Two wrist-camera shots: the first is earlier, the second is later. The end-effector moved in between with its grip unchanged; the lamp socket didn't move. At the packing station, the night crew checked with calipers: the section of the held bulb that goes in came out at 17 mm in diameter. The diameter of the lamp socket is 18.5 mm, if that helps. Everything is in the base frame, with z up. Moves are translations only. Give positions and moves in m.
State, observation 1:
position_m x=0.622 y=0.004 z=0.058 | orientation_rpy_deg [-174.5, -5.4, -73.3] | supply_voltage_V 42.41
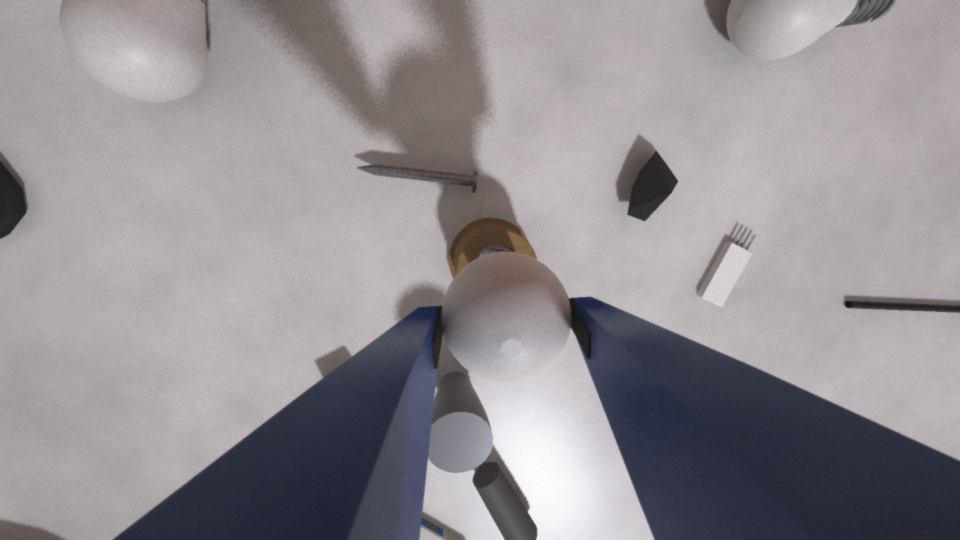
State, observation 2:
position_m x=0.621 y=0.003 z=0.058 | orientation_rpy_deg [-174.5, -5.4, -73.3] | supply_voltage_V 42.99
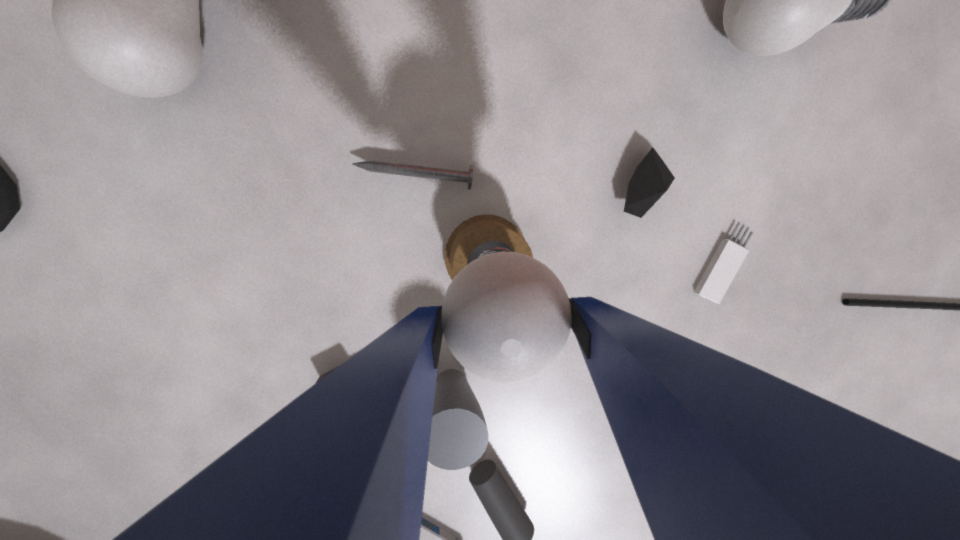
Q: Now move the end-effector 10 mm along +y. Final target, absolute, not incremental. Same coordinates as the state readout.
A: x=0.621 y=0.013 z=0.058
